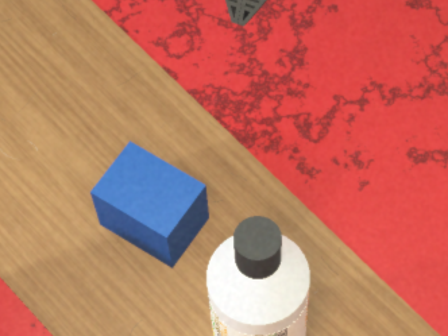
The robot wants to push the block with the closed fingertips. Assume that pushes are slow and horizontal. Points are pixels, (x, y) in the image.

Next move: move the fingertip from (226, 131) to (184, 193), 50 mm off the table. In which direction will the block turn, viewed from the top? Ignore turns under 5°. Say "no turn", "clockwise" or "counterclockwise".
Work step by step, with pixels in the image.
In the image, it goes mostly down.
The center of mass is at (151, 205). Projected to the push's height, it's at (148, 191).
The push's line passes right of the center of mass.
Pushing down, right of the center of mass, turns it clockwise.
Answer: clockwise
